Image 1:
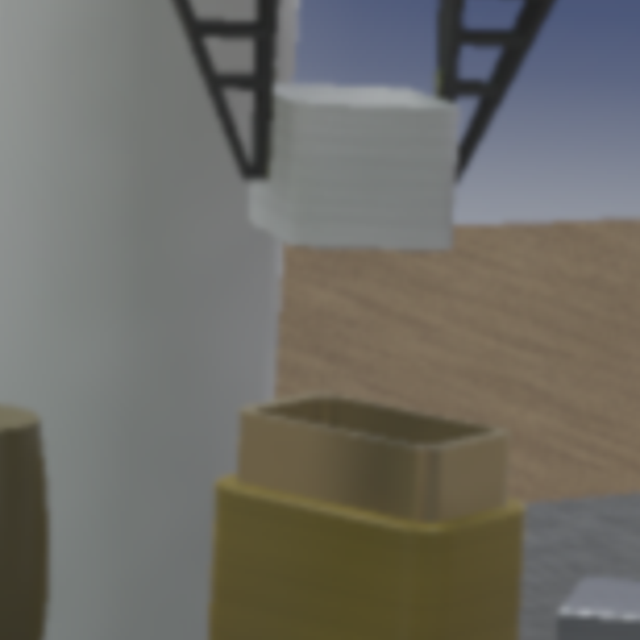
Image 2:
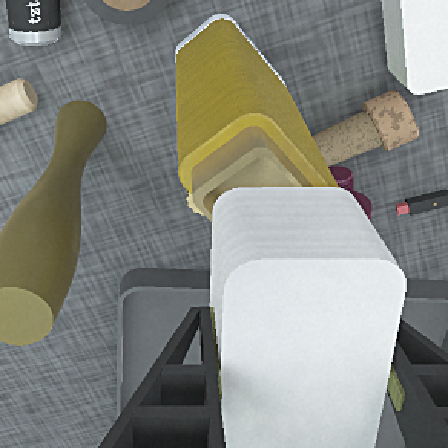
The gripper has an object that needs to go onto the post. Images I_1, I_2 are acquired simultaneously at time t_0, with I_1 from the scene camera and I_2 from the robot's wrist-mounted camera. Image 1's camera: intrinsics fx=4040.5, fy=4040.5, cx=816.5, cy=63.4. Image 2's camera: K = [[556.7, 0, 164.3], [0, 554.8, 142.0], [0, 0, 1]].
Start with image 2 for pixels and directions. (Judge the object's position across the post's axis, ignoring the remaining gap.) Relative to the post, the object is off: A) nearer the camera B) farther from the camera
A
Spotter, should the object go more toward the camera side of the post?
No
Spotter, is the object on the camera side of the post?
Yes
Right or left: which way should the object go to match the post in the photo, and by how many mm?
Right, 3.3 mm
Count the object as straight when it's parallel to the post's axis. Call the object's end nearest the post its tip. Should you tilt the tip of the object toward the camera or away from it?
toward
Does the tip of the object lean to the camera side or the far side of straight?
It leans to the far side, by 3°.
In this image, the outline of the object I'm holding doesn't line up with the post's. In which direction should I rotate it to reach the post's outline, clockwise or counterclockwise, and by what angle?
Counterclockwise, 41°.
